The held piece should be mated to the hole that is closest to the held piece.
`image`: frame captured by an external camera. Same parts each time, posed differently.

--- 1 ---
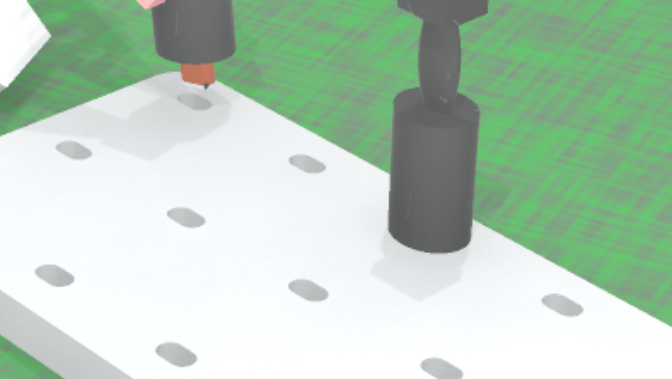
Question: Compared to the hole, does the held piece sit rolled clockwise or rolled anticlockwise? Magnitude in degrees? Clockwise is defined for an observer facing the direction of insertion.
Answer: anticlockwise, 16°
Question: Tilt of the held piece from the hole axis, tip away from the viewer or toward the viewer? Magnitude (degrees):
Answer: toward, 2°
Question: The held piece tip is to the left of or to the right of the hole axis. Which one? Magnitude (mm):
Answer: right, 1.0 mm
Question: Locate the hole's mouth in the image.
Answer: (194, 101)
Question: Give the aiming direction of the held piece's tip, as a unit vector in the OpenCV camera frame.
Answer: [0.03, 0.81, 0.59]

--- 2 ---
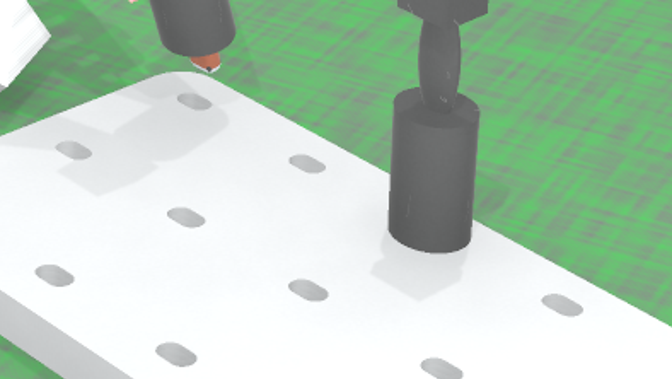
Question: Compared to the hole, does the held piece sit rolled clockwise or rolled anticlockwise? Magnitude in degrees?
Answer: 0°
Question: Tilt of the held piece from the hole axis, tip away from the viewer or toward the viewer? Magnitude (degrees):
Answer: away, 10°
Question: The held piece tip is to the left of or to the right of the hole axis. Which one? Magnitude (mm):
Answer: right, 2.6 mm
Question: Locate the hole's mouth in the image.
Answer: (194, 101)
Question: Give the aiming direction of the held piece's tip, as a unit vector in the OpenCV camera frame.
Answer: [0.15, 0.66, 0.74]

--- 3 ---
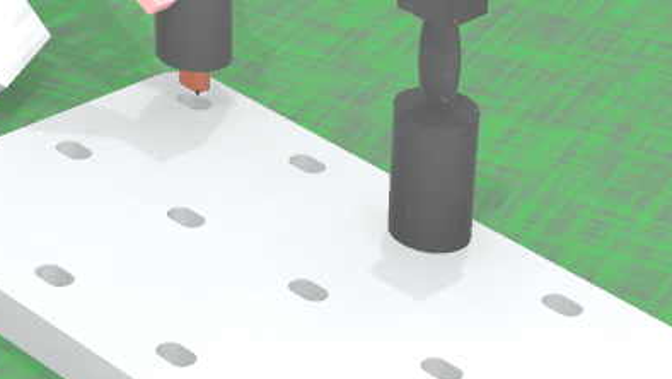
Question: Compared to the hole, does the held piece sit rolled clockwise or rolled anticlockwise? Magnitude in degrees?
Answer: 0°
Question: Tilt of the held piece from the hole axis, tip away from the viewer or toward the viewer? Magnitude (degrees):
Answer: 0°
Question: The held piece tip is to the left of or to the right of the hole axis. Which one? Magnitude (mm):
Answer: 0.0 mm
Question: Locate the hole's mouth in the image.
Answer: (194, 101)
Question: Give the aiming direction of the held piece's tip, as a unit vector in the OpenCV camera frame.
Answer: [-0.05, 0.79, 0.61]

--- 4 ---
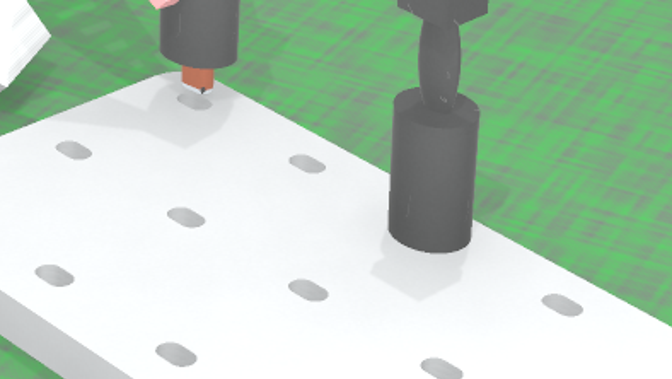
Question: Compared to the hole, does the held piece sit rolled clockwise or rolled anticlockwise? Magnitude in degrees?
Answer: anticlockwise, 8°
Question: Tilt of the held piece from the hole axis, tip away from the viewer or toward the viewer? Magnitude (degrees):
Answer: toward, 2°
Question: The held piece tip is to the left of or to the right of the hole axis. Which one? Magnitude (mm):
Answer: right, 0.6 mm
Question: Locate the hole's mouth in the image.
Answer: (194, 101)
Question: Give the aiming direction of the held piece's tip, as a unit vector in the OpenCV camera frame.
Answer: [-0.08, 0.81, 0.58]

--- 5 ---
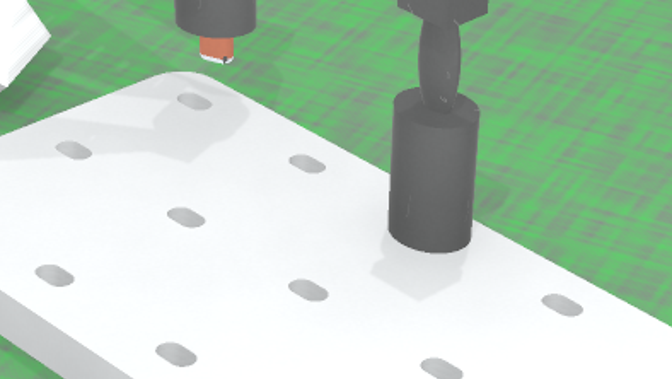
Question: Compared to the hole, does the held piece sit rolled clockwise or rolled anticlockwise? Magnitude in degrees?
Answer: anticlockwise, 19°
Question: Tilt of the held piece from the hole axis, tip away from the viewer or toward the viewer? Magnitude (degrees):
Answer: toward, 1°
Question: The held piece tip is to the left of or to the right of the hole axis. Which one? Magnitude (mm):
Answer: right, 4.7 mm
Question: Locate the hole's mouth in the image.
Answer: (194, 101)
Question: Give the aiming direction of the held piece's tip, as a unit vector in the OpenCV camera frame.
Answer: [-0.02, 0.80, 0.60]

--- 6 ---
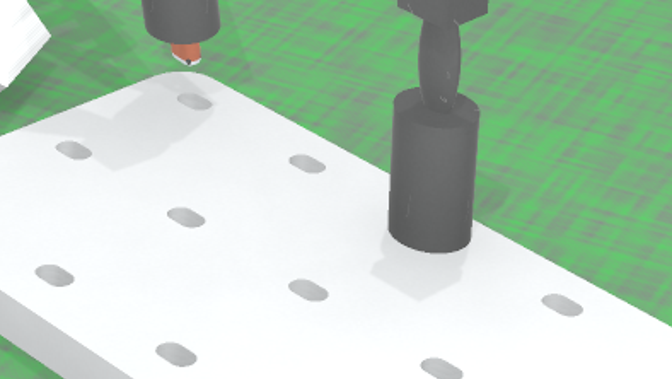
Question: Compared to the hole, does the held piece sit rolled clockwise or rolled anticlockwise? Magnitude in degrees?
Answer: clockwise, 5°
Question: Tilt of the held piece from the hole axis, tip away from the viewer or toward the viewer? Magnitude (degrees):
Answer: away, 4°
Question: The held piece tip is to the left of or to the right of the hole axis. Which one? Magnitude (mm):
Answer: left, 1.4 mm
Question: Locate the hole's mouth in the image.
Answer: (194, 101)
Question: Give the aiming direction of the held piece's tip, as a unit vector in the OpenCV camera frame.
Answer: [0.04, 0.74, 0.67]

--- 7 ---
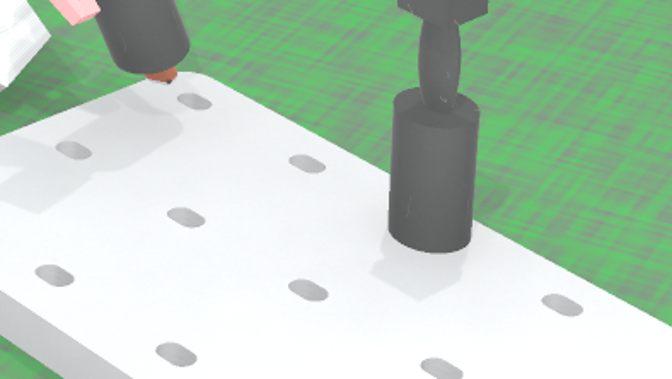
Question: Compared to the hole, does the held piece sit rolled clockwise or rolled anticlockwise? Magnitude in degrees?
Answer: anticlockwise, 16°
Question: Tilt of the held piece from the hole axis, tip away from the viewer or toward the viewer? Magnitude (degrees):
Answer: away, 15°
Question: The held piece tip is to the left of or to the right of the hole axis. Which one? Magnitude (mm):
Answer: left, 6.5 mm
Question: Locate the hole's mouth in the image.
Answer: (194, 101)
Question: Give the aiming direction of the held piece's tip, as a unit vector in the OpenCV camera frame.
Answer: [0.21, 0.59, 0.78]

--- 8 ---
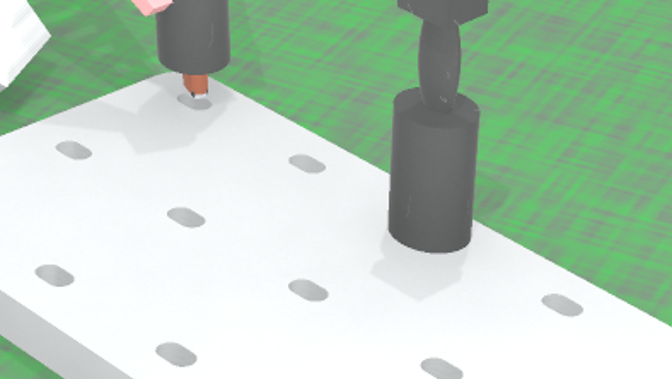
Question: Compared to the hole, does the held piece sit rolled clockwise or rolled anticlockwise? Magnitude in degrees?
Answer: clockwise, 21°
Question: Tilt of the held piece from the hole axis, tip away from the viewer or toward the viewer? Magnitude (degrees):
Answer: 0°
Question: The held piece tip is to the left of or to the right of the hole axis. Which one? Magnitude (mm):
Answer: right, 0.3 mm
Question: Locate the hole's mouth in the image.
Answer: (194, 101)
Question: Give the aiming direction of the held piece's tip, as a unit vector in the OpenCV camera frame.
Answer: [-0.01, 0.79, 0.61]
